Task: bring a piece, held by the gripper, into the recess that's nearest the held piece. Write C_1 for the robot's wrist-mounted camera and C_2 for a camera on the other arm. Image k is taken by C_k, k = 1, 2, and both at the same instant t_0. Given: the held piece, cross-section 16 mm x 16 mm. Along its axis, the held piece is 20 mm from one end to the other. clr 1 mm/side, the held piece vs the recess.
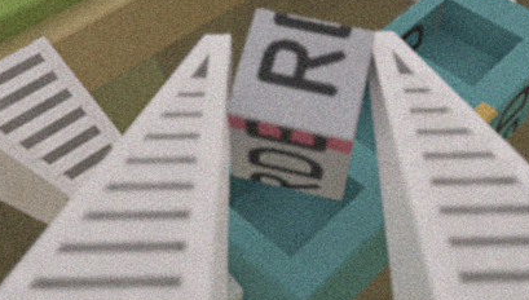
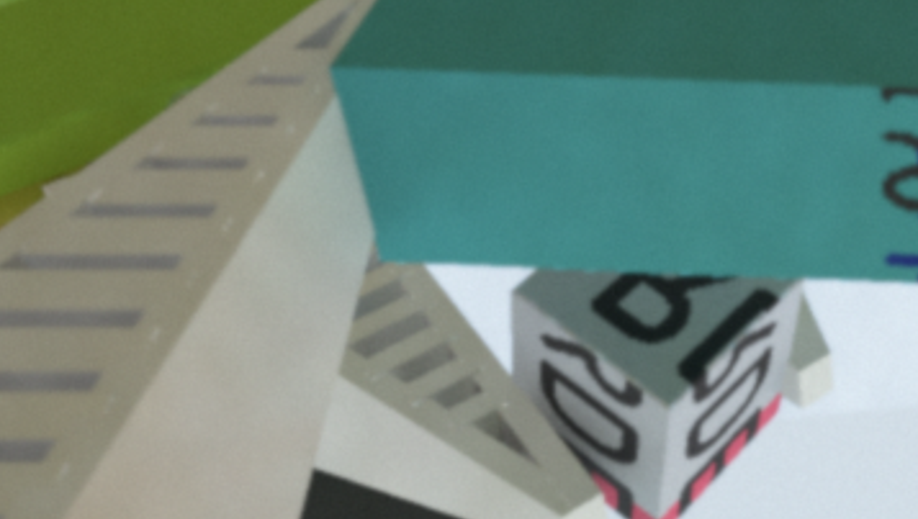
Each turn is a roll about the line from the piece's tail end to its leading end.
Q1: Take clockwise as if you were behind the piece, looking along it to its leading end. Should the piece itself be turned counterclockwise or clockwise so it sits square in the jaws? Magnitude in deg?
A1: counterclockwise, 15°
